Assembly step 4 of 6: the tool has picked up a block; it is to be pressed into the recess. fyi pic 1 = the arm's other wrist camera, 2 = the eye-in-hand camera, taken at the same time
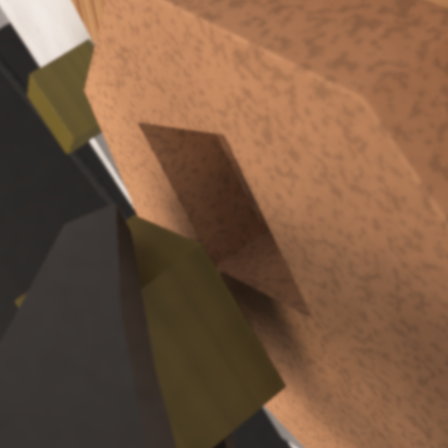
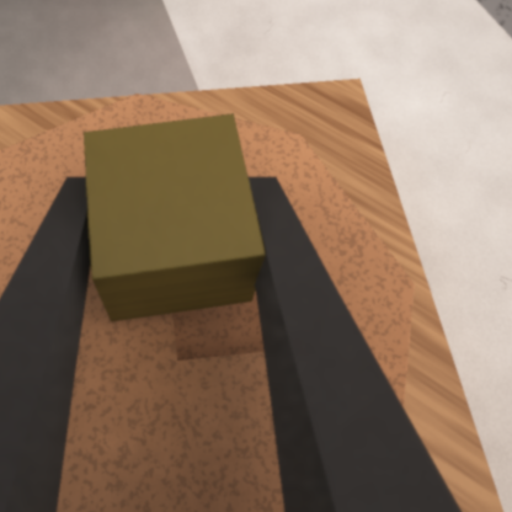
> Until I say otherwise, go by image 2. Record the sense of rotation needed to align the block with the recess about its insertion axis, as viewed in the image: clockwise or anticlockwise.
clockwise
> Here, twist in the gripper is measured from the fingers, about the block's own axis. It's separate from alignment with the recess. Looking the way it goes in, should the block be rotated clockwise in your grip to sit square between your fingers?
Yes
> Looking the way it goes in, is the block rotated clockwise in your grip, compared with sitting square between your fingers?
No
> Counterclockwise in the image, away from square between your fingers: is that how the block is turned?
Yes
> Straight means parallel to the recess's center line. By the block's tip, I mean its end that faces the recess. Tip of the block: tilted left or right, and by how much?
Right by 2°
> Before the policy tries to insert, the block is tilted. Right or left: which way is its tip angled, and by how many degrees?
Right, 2 degrees
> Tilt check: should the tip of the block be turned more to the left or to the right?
left
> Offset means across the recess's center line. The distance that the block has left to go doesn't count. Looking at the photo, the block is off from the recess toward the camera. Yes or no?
No
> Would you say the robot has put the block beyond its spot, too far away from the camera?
Yes
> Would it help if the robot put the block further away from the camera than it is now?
No
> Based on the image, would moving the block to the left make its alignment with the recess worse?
Yes
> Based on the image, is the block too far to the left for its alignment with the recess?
Yes
